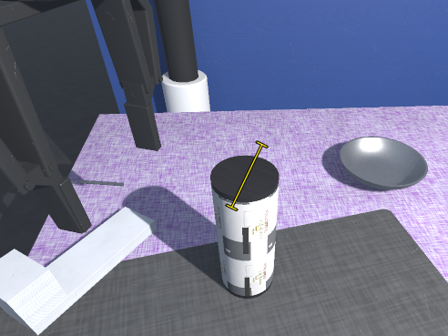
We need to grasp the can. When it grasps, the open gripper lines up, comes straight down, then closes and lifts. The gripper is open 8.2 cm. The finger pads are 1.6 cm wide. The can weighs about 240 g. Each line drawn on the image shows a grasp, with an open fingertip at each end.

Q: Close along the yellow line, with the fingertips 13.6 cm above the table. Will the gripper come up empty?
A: Yes.
